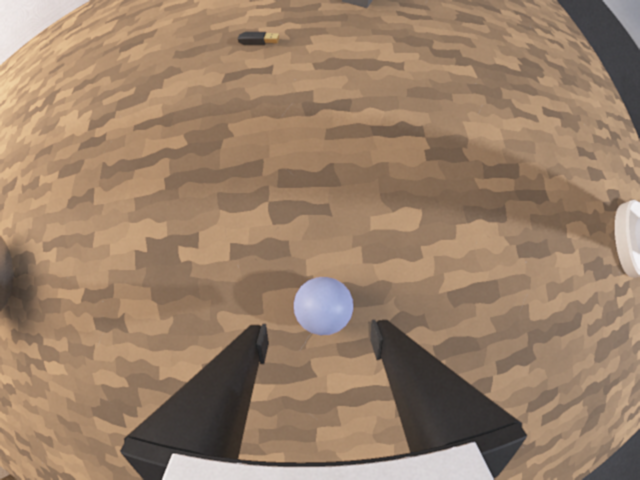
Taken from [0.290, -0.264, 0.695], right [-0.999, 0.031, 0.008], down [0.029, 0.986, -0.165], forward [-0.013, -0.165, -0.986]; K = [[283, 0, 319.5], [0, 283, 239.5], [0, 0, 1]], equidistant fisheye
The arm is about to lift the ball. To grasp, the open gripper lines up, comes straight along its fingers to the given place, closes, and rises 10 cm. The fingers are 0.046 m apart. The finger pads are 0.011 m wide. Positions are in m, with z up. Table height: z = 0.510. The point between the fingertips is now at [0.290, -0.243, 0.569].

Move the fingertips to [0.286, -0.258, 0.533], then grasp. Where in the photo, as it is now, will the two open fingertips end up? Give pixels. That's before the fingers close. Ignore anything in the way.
[284, 298] and [365, 295]

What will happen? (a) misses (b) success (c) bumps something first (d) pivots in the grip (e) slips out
b
